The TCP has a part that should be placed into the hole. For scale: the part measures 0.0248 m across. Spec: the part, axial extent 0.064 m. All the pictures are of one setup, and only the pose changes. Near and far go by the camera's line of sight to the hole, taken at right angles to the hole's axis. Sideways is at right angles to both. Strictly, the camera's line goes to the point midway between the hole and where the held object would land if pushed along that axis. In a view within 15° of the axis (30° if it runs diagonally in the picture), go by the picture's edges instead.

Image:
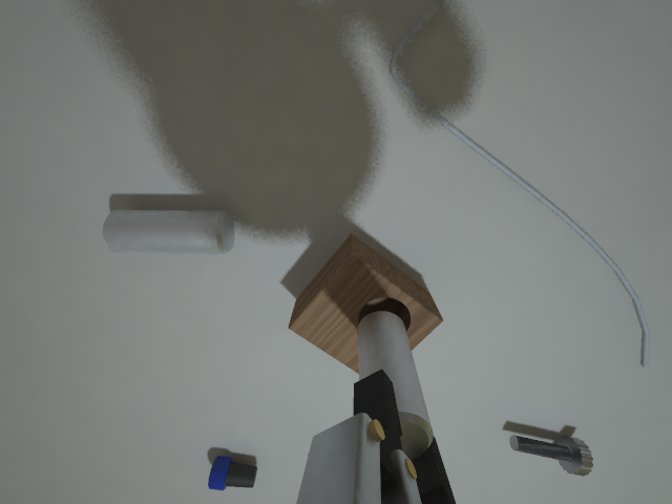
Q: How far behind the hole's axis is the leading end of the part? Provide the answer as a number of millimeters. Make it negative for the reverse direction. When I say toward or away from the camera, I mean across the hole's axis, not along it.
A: 1
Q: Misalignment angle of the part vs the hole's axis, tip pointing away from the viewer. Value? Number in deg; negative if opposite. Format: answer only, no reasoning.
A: -3
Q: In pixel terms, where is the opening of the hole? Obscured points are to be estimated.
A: (384, 320)
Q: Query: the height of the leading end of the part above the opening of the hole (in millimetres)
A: 5 mm

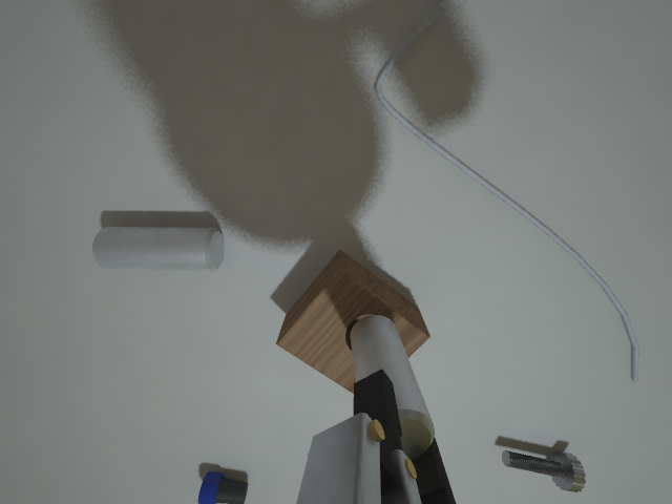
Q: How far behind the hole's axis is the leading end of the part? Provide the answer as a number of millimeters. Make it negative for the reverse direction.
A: -4
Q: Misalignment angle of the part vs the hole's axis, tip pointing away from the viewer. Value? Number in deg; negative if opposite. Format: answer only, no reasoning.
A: -1
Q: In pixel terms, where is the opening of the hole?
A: (371, 336)
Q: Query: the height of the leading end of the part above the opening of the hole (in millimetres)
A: 3 mm

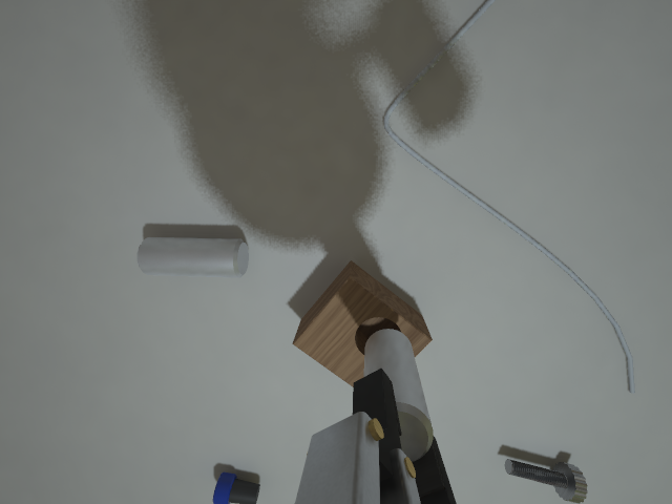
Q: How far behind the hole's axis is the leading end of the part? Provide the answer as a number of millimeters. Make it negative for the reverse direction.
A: -5
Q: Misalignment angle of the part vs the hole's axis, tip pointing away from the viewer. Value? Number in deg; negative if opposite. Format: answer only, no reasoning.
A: 5
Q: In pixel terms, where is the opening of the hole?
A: (378, 338)
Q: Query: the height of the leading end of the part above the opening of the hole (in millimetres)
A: 20 mm

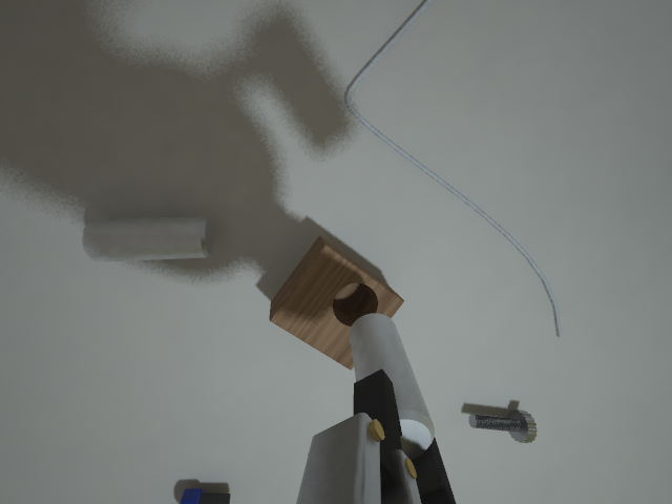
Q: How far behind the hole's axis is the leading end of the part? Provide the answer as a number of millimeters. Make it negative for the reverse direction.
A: 4
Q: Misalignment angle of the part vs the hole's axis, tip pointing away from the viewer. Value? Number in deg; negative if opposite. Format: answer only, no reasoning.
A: -5
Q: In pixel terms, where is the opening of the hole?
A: (355, 305)
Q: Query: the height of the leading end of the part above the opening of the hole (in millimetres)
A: 31 mm

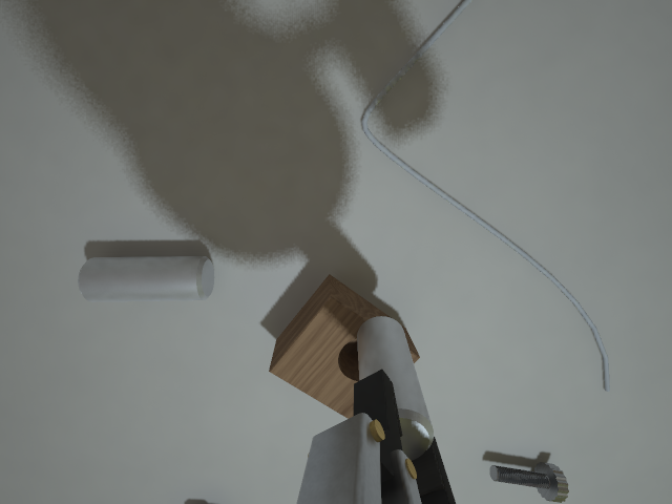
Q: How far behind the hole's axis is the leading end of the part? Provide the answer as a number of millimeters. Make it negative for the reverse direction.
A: -15
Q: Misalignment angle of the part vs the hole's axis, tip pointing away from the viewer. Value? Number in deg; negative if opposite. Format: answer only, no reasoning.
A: -2
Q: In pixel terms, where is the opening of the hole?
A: (363, 359)
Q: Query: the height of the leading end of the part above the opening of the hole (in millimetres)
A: 3 mm

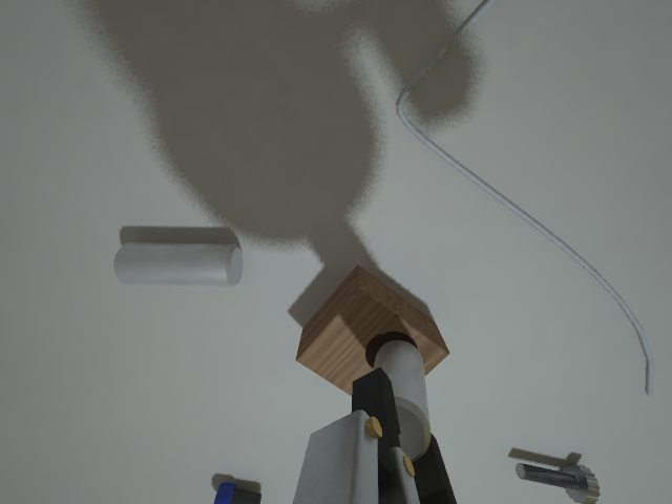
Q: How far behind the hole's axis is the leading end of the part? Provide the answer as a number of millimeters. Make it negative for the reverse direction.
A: 3
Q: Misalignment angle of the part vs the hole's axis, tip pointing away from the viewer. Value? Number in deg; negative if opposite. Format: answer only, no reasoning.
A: 18
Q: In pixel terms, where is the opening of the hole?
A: (391, 353)
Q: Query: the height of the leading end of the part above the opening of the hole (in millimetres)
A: 4 mm

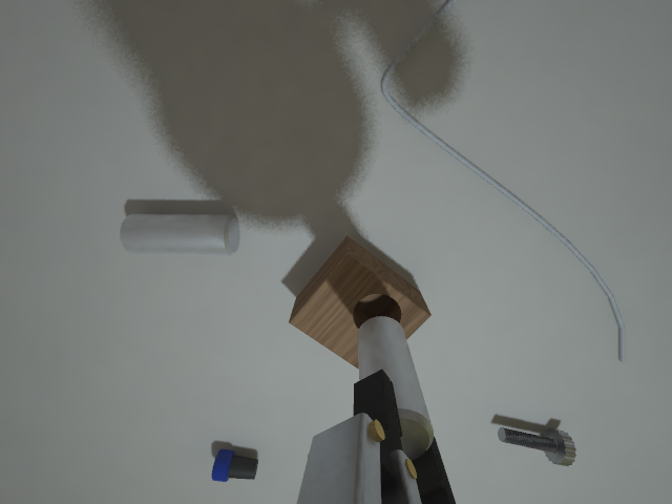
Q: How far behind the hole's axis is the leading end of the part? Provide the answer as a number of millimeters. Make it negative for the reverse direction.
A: 0
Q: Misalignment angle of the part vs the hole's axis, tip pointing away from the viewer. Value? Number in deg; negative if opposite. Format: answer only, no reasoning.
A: 0
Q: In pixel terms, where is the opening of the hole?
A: (377, 315)
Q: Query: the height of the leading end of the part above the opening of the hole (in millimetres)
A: 20 mm

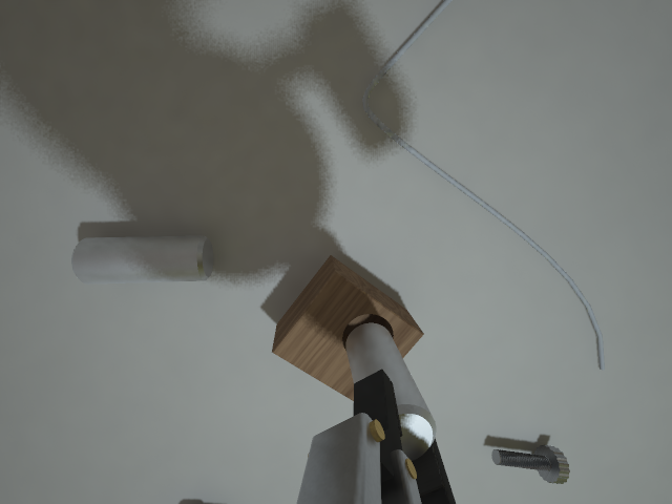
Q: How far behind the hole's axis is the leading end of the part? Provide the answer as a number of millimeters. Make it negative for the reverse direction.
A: 0
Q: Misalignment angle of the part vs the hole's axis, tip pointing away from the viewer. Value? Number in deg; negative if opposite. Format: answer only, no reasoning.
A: 0
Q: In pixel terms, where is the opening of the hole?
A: (368, 337)
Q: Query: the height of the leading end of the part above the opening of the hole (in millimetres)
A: 5 mm
